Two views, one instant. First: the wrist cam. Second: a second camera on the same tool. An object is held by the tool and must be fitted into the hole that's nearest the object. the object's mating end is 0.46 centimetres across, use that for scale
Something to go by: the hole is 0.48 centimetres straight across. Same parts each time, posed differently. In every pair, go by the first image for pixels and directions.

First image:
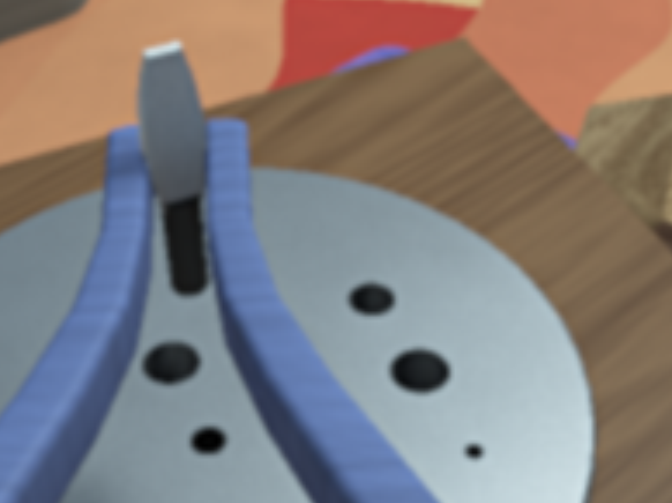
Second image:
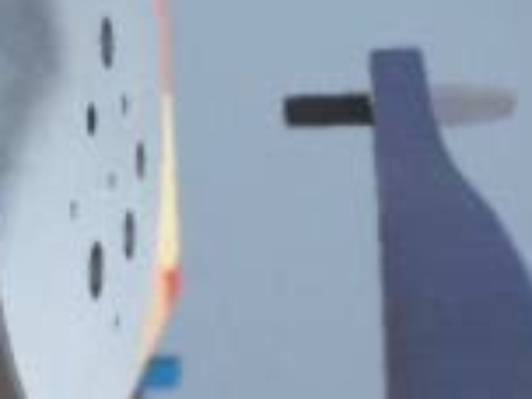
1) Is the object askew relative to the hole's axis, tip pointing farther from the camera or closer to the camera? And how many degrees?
0 degrees

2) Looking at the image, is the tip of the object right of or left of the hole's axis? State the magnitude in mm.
0 mm

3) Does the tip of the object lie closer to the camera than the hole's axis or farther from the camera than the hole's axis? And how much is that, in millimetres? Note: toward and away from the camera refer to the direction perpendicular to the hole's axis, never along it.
0 mm

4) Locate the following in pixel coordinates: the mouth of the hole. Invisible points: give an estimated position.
[208, 440]

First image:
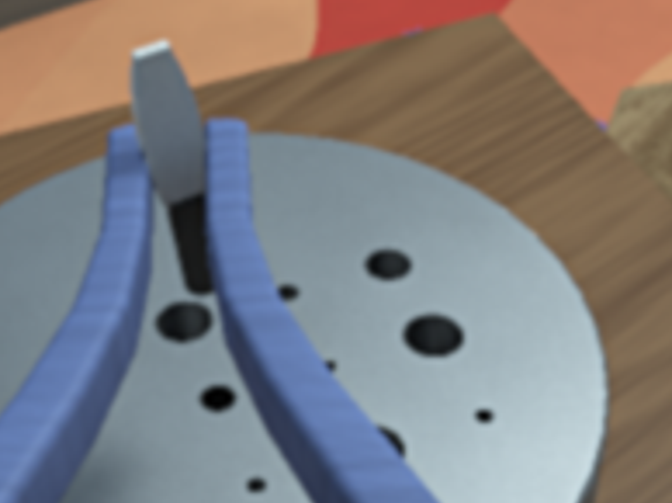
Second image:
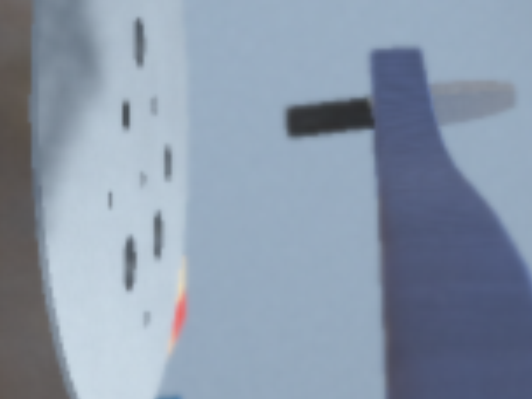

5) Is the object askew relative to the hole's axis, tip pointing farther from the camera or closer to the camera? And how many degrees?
closer, 1 degree

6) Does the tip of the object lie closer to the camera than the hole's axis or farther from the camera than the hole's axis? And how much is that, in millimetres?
closer, 4 mm

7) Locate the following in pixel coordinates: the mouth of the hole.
[218, 398]

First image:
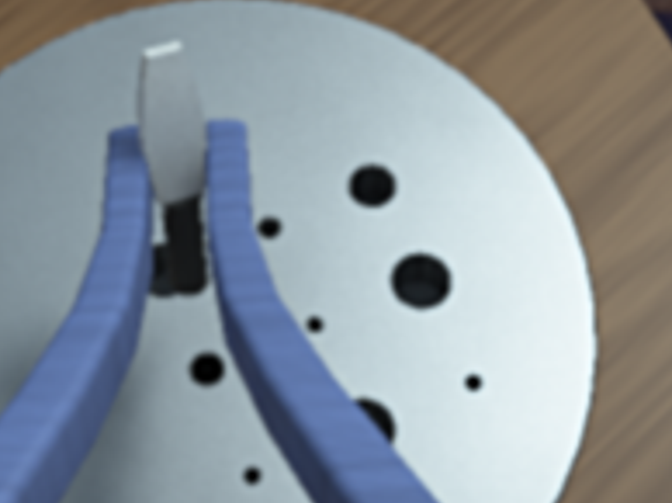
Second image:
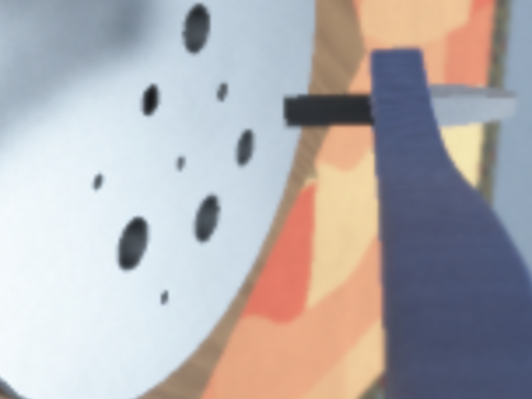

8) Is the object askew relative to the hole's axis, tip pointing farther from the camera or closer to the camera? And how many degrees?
closer, 24 degrees

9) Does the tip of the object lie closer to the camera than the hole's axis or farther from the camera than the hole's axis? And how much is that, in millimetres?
farther, 3 mm

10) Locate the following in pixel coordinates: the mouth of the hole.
[207, 369]
